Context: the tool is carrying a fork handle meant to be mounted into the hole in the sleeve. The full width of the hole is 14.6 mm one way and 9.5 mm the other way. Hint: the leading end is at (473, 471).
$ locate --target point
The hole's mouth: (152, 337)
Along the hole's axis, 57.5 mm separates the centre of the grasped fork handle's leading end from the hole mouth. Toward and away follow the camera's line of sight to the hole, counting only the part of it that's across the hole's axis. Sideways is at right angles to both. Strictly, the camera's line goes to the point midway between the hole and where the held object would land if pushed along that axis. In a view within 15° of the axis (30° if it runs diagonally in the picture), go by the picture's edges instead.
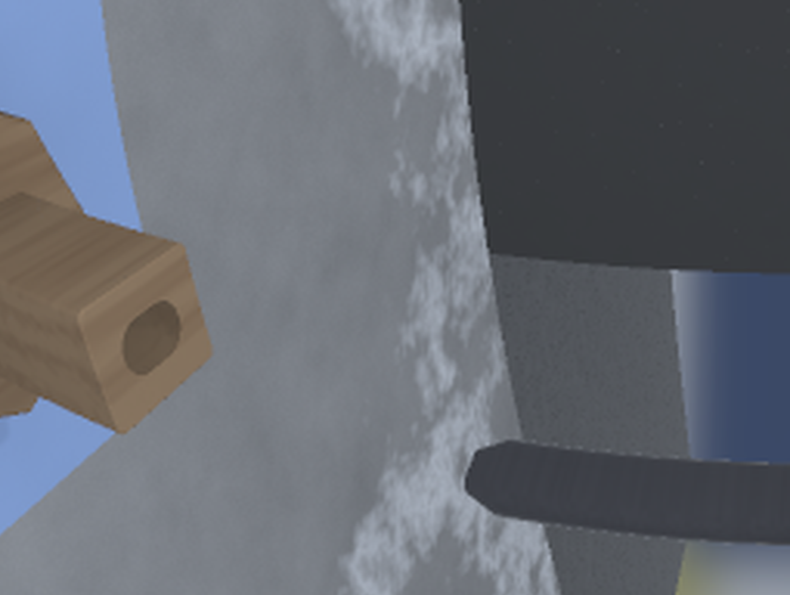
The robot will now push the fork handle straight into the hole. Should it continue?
No. Turn the fork handle 11° clockwise, as seen from its tail end. Move the fork handle 7 mm up in the image and 6 mm away from the camera. Then push it straight in.

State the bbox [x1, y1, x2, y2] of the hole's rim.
[122, 301, 180, 375]

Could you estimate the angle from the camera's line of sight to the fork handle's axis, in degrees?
69°

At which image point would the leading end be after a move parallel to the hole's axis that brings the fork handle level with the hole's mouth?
(118, 369)
